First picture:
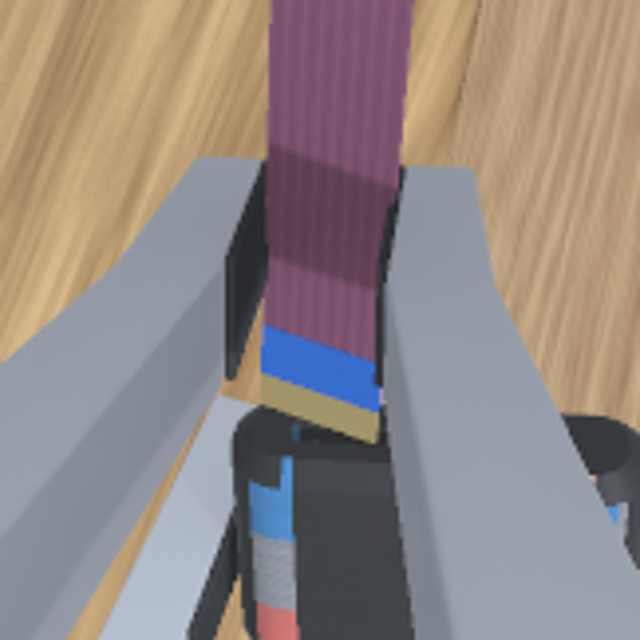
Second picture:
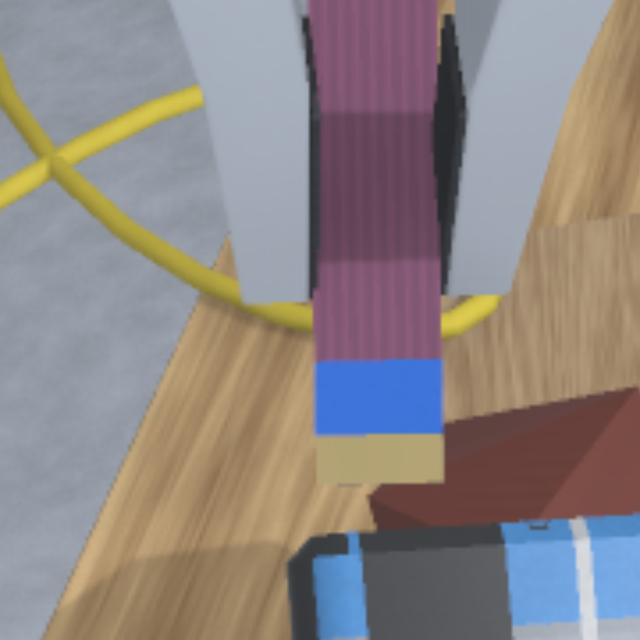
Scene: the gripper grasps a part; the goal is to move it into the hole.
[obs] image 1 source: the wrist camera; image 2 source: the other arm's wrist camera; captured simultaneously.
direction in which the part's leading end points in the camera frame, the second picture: [0.01, 1.00, 0.05]
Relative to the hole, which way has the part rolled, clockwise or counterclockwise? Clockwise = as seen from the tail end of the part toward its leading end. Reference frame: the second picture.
clockwise
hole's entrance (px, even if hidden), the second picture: (421, 531)
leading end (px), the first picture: (318, 421)
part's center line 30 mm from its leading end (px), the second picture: (373, 111)
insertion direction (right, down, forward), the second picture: [0.08, 1.00, 0.01]
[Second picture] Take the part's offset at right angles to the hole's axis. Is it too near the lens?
Yes
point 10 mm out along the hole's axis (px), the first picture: (359, 353)
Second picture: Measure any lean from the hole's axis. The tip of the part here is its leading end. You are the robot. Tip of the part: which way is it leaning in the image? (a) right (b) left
b
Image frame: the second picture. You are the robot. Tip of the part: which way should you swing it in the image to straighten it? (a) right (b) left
a
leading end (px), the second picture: (380, 483)
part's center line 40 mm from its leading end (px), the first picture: (337, 61)
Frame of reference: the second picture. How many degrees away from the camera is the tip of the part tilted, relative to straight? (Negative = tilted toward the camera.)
3°
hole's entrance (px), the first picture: (360, 434)
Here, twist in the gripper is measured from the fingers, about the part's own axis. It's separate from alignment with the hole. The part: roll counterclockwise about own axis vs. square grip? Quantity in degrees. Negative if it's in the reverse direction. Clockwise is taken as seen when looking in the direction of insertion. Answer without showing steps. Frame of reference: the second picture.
-18
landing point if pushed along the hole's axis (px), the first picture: (319, 452)
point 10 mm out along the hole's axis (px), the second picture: (412, 411)
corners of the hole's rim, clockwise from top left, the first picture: (293, 423), (429, 431), (428, 446), (291, 438)
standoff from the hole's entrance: 0.39 cm
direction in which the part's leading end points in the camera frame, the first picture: [-0.03, 0.72, 0.69]
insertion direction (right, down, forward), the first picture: [0.02, 0.76, 0.65]
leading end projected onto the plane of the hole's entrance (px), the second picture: (383, 531)
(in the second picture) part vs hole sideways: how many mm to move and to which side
3.1 mm, right
